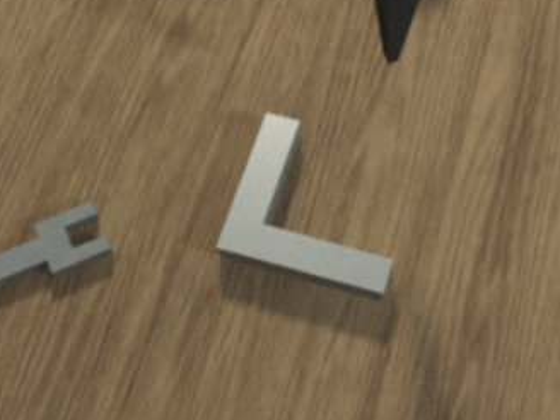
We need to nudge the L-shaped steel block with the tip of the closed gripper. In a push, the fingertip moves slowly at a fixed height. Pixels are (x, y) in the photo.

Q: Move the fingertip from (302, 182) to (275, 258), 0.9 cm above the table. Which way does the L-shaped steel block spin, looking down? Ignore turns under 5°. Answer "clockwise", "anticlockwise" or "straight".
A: straight
